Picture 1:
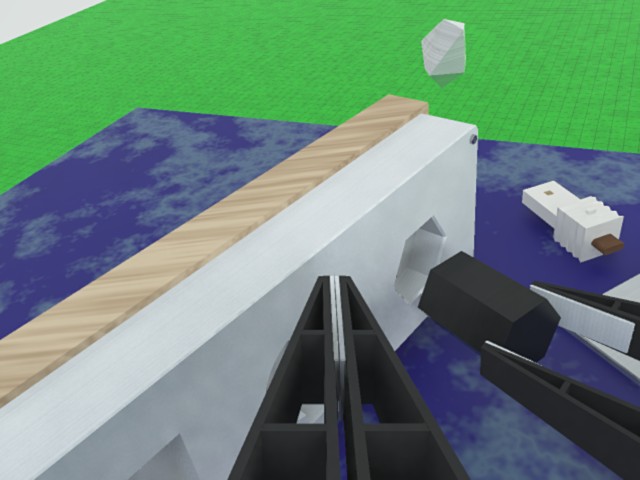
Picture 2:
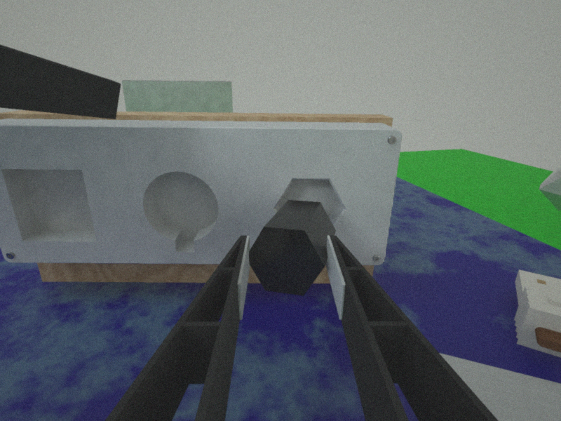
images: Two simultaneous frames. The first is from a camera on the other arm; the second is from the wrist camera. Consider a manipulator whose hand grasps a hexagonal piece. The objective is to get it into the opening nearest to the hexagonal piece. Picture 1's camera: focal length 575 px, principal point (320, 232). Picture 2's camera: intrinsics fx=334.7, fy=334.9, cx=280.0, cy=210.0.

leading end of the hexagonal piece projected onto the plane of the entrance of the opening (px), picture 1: (415, 274)
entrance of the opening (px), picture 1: (421, 261)
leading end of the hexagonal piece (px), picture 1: (448, 287)
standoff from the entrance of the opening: 16 mm

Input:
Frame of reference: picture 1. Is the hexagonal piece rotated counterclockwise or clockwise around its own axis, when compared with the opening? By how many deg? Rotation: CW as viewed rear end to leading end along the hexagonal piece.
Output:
counterclockwise, 1°

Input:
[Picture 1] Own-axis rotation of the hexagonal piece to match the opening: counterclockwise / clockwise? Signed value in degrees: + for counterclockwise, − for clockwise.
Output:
-1
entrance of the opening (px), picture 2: (309, 209)
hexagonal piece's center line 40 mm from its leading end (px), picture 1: (526, 338)
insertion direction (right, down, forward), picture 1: [-0.75, -0.31, 0.59]
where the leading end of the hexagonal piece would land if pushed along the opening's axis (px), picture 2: (301, 216)
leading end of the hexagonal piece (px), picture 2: (303, 227)
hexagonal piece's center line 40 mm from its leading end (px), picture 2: (284, 260)

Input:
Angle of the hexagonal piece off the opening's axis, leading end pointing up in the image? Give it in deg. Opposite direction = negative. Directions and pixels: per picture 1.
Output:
8

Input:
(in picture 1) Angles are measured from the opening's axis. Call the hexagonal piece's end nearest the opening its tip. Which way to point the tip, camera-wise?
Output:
Toward the camera.
